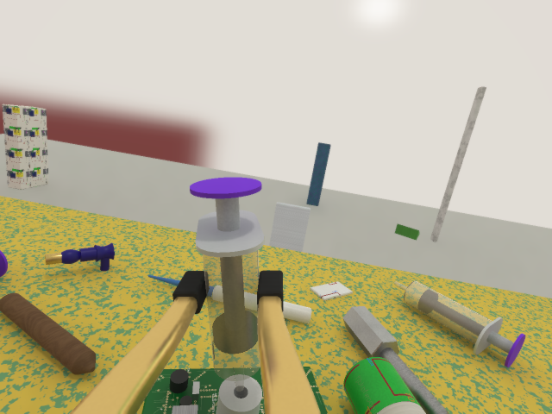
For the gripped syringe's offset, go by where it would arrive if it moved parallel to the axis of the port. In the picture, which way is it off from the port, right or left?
left
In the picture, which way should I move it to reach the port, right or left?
right
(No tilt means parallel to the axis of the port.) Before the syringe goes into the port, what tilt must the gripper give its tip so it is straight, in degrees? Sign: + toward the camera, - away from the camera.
+3°
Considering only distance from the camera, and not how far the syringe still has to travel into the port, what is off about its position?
It is too far from the camera
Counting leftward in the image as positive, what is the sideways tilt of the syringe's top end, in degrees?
10°
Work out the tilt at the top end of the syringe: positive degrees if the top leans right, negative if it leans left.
-10°
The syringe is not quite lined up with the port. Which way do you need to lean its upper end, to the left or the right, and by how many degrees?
To the right, 10°
